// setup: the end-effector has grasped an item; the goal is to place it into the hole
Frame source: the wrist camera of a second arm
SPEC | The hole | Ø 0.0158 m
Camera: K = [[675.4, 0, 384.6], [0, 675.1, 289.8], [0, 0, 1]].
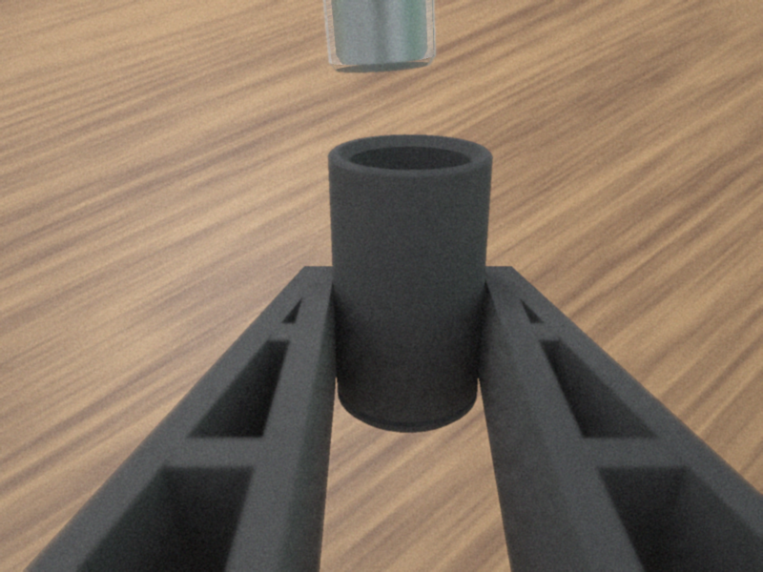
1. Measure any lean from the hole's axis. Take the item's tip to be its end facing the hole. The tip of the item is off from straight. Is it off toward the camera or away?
toward

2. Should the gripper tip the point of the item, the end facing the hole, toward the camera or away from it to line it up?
Away from it

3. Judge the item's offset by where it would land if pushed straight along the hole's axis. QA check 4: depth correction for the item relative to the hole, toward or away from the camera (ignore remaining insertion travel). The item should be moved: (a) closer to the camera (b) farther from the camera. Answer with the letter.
a

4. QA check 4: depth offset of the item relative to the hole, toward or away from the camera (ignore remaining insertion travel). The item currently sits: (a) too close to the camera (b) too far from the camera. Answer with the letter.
b

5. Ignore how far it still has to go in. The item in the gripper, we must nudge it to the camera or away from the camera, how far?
To the camera, 2.7 mm.

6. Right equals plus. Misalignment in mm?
-3.4 mm

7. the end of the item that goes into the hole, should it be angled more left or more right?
left

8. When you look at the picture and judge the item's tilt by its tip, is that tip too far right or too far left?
The tip is too far right.

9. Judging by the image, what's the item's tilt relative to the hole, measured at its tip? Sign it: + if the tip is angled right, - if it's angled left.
4°
